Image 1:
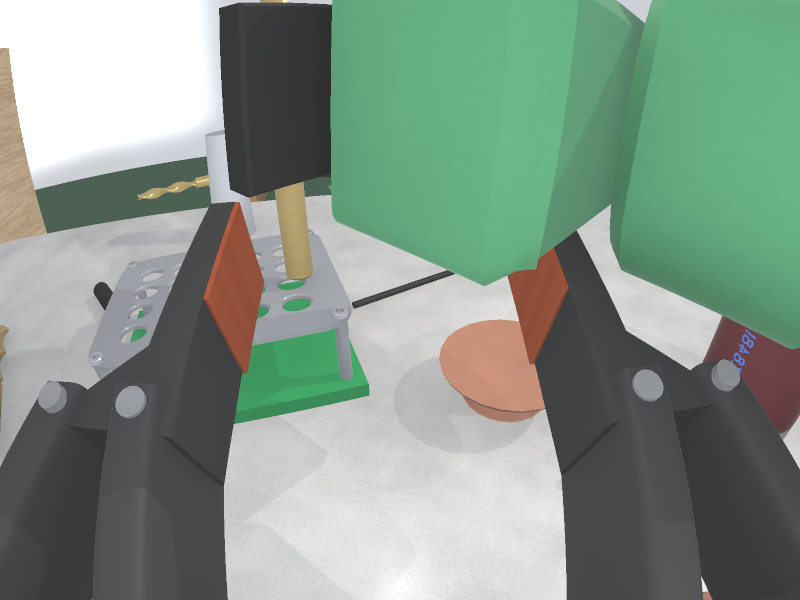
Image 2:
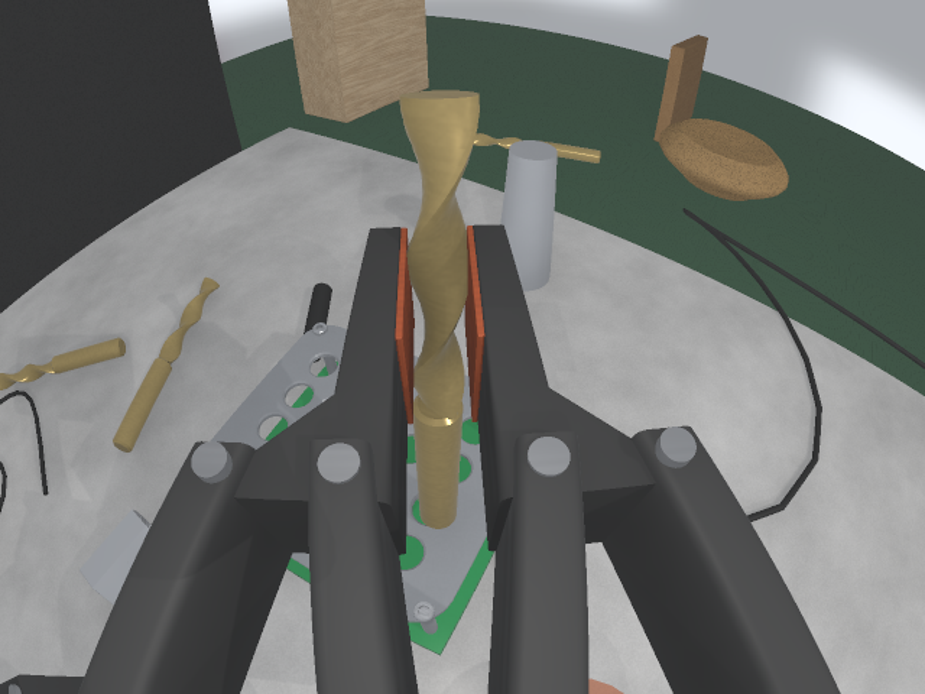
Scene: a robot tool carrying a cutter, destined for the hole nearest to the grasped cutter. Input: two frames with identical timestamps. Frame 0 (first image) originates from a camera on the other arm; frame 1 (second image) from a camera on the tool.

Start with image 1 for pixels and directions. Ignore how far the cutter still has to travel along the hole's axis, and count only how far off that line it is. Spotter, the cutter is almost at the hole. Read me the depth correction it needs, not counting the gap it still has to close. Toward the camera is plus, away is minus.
-2 mm

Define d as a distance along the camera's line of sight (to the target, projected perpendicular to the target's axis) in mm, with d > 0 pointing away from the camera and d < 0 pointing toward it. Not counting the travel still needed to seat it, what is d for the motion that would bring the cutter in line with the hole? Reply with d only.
2

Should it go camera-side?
No.

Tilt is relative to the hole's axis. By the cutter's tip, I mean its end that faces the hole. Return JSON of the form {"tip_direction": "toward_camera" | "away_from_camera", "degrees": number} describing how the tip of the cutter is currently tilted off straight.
{"tip_direction": "toward_camera", "degrees": 5}

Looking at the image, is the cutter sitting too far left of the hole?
No

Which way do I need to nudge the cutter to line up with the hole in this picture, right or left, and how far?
Left, 4 mm

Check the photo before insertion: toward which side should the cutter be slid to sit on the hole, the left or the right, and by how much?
The left, 4 mm
